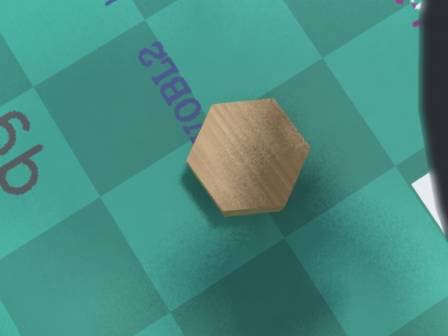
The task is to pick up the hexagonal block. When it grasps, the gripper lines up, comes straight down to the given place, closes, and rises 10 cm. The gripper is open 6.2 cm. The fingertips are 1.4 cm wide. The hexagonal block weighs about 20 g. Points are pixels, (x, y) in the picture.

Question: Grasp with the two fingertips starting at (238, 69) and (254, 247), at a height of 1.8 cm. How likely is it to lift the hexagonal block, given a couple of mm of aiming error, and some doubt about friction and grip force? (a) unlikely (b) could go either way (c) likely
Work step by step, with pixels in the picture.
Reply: Way in: clear.
The fingers overlap it by 1.3 cm from their tips.
Width at the pads: 3.4 cm
Once gripped, the pads press on it head-on.
Weight: about 20 g
Center of mass: (247, 160), 0.1 cm horizontally from the middle of where it's gripped
The pads can hold that.
Answer: c
